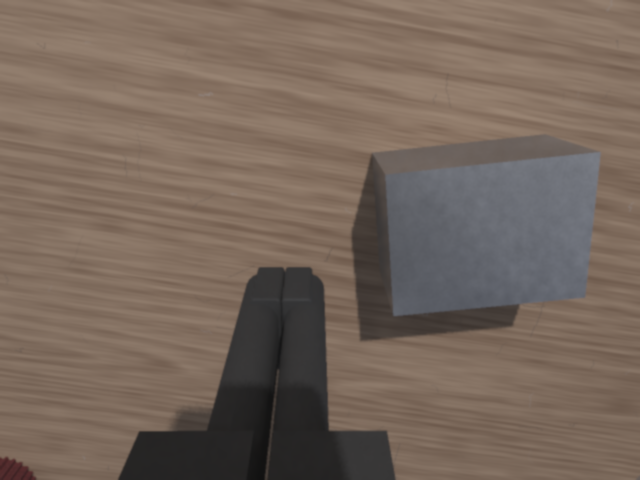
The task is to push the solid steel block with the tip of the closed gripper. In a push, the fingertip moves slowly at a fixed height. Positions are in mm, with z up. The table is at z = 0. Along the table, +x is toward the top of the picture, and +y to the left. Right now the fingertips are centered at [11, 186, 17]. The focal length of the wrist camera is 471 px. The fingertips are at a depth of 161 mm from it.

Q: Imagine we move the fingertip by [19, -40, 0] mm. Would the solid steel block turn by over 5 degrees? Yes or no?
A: No

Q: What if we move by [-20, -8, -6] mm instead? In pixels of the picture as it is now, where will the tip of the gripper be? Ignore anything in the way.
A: [310, 340]

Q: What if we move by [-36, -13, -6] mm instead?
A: [322, 376]
